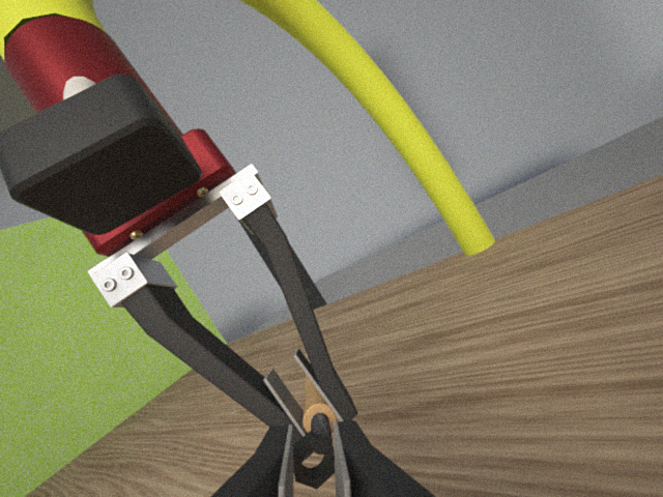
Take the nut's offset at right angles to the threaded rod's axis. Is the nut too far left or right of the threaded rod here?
left

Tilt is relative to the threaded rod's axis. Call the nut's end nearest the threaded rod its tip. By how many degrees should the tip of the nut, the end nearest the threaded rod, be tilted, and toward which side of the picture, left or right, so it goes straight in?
8.5° to the right
